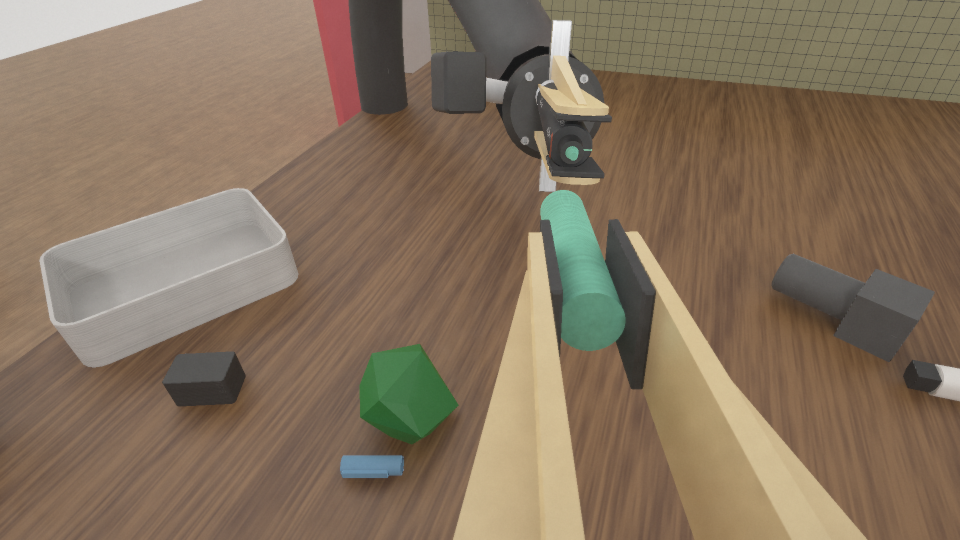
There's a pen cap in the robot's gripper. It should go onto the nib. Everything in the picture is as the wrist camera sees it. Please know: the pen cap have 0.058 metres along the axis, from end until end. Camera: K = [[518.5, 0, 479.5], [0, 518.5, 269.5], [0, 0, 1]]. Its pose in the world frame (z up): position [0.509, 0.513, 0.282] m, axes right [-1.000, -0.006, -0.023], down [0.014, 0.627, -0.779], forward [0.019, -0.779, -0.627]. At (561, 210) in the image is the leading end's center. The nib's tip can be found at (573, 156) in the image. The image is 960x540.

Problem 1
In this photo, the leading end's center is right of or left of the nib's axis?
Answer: Left
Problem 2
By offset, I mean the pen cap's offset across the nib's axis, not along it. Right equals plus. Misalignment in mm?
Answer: -7.7 mm
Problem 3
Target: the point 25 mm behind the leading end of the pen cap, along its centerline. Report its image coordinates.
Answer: (571, 247)
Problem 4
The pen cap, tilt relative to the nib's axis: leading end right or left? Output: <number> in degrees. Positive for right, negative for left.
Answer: -1
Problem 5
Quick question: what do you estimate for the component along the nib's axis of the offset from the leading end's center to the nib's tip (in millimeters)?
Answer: 40.8
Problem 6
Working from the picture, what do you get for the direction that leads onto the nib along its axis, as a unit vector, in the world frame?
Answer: [-0.04, -0.98, -0.18]
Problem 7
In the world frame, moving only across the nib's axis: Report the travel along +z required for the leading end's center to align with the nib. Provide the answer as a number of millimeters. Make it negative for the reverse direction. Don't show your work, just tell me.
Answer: 3.0
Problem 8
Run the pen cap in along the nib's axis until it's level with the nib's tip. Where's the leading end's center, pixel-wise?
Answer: (551, 165)
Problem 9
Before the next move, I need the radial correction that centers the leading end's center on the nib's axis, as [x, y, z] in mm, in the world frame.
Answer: [-7.1, -0.2, 3.0]
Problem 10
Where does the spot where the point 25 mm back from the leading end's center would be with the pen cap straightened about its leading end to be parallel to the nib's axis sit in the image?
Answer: (571, 251)
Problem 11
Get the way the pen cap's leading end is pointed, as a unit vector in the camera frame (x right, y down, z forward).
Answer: [0.06, -0.44, 0.90]
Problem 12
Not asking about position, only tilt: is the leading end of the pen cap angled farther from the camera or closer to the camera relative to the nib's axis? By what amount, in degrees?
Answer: 2 degrees farther
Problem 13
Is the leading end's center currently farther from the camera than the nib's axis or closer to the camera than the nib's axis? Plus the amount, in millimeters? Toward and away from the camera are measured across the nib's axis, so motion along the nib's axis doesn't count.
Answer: 0.5 mm farther
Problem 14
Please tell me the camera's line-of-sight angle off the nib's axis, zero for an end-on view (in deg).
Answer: 18
